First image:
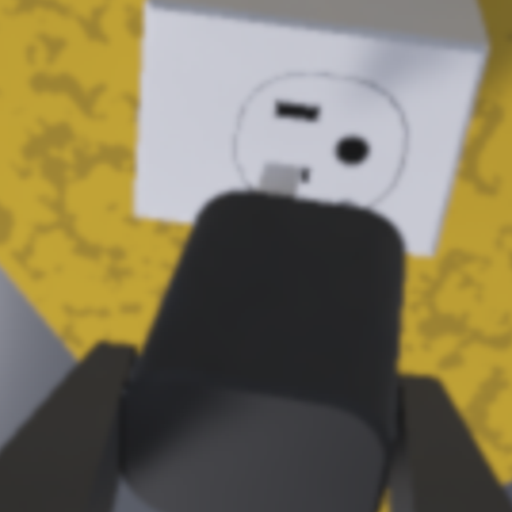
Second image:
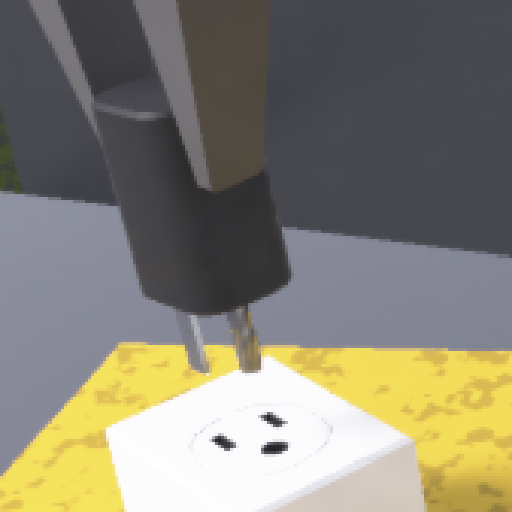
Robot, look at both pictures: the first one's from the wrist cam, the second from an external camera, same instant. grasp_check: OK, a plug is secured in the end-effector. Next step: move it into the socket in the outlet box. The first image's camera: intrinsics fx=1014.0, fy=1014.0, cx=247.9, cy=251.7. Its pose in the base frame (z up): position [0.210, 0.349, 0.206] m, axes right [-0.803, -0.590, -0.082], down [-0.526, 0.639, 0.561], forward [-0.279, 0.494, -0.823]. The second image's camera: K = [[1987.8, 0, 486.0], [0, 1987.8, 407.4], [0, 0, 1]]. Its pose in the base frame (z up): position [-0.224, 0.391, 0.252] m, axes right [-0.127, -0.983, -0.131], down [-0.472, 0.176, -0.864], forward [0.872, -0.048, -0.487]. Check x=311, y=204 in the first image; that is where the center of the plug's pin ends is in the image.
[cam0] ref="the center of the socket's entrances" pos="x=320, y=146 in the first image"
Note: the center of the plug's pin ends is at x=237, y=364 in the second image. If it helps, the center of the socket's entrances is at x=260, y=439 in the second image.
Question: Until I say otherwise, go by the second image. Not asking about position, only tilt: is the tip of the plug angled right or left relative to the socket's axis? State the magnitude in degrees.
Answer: 2.0 degrees right
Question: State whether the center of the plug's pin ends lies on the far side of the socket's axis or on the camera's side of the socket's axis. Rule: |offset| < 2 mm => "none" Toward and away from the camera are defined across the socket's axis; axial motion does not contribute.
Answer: none
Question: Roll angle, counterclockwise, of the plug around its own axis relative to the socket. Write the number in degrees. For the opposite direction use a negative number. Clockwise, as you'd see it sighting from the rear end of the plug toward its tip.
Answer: 2.4
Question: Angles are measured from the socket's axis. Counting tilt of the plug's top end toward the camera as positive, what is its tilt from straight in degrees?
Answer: -4.7°
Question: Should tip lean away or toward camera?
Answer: away
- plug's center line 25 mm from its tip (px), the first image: x=291, y=289
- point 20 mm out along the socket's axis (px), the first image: x=317, y=203
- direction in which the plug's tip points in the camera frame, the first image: [0.17, -0.54, 0.82]
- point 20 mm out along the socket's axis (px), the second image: x=243, y=358
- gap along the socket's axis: 18.6 mm
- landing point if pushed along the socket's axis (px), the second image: x=254, y=439
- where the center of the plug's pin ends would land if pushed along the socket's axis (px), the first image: x=314, y=151
